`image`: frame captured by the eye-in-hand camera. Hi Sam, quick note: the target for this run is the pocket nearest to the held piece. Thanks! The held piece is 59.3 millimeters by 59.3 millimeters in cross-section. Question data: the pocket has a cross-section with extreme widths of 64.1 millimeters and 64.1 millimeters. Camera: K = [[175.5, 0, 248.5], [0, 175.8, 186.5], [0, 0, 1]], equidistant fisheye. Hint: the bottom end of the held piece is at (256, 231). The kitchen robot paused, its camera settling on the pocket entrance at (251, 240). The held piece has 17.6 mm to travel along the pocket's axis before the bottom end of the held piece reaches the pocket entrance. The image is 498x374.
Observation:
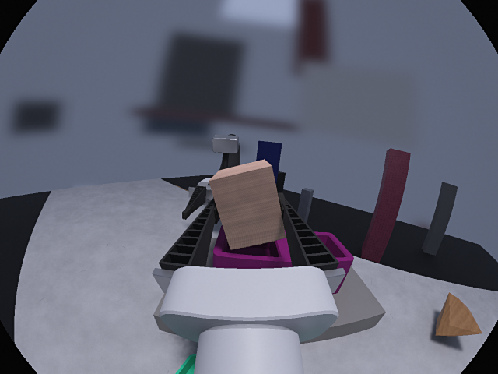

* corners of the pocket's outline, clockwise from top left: (228, 226), (272, 231), (279, 256), (223, 251)
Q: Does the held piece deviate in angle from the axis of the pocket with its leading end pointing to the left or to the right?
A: right
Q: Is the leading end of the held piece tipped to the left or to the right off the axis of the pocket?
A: right
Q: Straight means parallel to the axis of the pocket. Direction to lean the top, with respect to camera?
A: Away from the camera.
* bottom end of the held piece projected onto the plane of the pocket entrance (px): (254, 244)
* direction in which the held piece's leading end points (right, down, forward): [0.23, 0.94, 0.24]
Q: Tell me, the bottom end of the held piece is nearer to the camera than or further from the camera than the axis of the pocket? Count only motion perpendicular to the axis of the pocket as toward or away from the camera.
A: nearer
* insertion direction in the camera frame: [-0.12, 0.97, 0.22]
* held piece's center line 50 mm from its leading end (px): (246, 192)
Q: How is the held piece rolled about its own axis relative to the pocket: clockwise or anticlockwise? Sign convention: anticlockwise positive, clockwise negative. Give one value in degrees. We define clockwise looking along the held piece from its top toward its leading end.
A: 0
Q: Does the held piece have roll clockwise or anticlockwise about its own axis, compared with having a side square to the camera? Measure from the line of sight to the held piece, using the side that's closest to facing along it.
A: clockwise
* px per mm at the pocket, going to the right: 0.8
